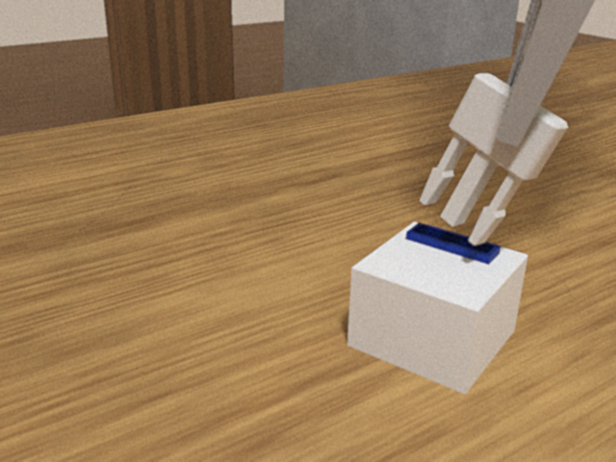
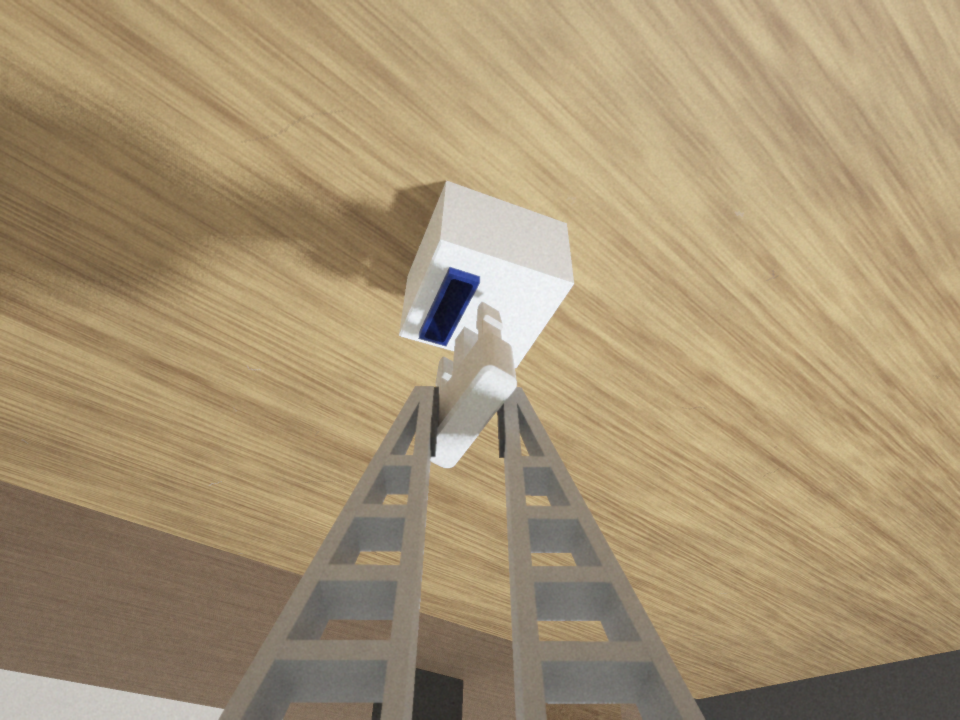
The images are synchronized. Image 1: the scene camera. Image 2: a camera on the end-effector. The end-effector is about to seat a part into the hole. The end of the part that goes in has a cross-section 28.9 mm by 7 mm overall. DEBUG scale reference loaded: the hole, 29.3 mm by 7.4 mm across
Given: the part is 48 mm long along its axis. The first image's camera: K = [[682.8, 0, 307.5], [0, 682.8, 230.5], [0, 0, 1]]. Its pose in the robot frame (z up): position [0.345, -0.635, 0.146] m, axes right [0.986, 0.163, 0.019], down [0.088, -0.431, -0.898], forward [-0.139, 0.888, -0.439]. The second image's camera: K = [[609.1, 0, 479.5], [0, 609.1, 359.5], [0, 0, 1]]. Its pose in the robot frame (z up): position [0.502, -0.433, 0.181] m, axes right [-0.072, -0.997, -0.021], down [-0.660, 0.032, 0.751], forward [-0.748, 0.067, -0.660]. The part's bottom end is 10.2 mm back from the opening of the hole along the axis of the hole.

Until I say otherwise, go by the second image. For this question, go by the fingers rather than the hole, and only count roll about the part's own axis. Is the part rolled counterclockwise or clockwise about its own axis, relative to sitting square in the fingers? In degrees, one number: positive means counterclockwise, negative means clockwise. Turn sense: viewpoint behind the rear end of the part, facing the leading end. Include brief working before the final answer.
Across its leading end, its midline runs from [459, 332] to [477, 342]
Square in the fingers, that would run from [457, 337] to [479, 337]
So it's rolled about 32° clockwise
Answer: -32
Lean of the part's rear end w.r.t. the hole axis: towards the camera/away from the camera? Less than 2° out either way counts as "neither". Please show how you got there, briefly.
If it were straight, the part would be seen about 47° from end-on
It's seen about 26° from end-on
Its rear end leans 47 - 26 = 21° towards the camera, so its leading end points away from the camera
Answer: towards
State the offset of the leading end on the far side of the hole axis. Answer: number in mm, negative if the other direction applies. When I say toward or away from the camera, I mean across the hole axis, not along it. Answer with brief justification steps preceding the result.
The second image: leading end at [468, 337], hole at [447, 312]
The first image: leading end at [451, 220], hole at [452, 238]
Let g be the gap along the axis, d the offset away from the second image's camera, and s the offset to the right in the second image
s ≈ 7.4 mm
In the second image it looks 7.5 mm out along the axis: 0.7 g + 0.71 d - 0.02 s = 7.5
In the first image it looks -1.2 mm across the axis (right is positive): -1.0 d - 0.06 s = -1.2
Solving: g = 10.2 mm, d = 0.8 mm
Answer: 0.8
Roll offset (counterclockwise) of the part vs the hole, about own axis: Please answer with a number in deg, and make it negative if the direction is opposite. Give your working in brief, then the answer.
Across its leading end, its midline runs from [459, 332] to [477, 342]
Matched to the hole, that would run from [458, 334] to [478, 341]
So it's rolled about 11° clockwise
Answer: -11
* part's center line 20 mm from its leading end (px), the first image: [479, 172]
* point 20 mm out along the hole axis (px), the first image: [459, 187]
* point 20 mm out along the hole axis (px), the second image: [444, 357]
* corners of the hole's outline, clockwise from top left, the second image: [452, 278], [474, 284], [443, 343], [423, 337]
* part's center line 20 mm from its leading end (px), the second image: [468, 367]
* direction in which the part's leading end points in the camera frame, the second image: [-0.01, -0.47, 0.88]
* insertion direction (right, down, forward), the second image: [0.02, -0.75, 0.66]
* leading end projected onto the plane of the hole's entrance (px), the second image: [469, 315]
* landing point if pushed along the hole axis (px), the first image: [448, 247]
